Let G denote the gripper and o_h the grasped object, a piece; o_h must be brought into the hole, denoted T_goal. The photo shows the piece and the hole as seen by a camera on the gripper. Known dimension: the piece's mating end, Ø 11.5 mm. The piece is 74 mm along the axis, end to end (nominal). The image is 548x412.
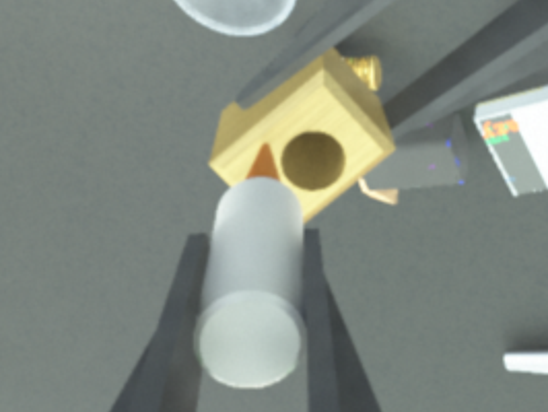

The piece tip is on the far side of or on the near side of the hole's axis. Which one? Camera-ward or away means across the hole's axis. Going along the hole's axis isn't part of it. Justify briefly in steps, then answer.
Tip at (265, 147), hole at (313, 161)
Gap along the axis ≈ 2.6 mm
Pushed straight in, it lands at (266, 142)
Its miss has a component of 18.7 px to the near side
Scale that way ≈ 3.87 px/mm
Offset = 18.7 / 3.87 = 4.8 mm
Final answer: near side
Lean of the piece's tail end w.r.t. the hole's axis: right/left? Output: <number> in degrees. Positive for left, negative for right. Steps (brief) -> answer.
Tip at (265, 147)
50 mm back along its center line: (256, 256)
If it were straight, that would be at (256, 256)
The difference has a component of 0.0 px right
At about 5.81 px/mm, that's 0.0 / 5.81 = 0.0 mm
Its tail end leans asin(0.0 / 50) = 0° that way
Final answer: 0
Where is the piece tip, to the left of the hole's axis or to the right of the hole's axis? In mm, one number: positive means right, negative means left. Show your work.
Tip at (265, 147), hole at (313, 161)
Gap along the axis ≈ 2.6 mm
Pushed straight in, it lands at (266, 142)
Its miss has a component of 47.2 px left
Scale that way ≈ 4.18 px/mm
Offset = 47.2 / 4.18 = 11.3 mm
Final answer: -11.3
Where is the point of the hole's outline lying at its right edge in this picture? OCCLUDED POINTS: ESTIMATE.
(346, 160)
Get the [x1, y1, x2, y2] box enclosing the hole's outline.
[280, 130, 346, 191]
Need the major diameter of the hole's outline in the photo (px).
66
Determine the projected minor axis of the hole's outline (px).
60
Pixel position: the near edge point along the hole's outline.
(313, 130)
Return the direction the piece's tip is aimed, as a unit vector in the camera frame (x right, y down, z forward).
[-0.09, -0.27, 0.96]
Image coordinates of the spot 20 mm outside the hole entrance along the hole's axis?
(315, 197)
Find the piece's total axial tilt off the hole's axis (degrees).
0
